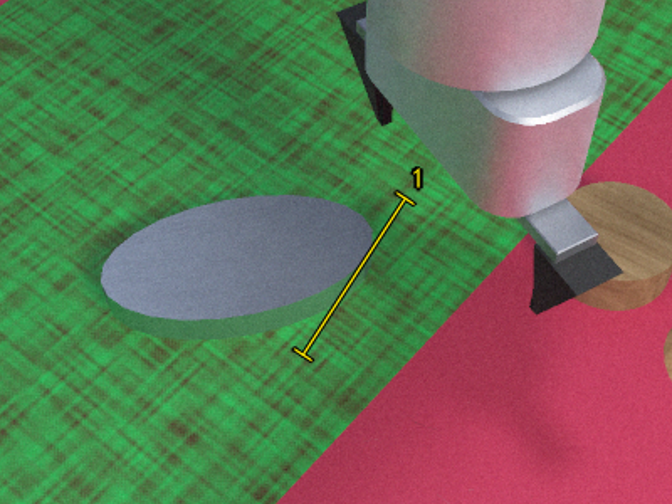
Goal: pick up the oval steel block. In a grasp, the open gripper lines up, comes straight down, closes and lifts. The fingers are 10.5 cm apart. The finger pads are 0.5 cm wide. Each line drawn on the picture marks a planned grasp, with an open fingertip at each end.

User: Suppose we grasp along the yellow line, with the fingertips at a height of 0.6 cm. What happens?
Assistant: It slips out as the fingers close.
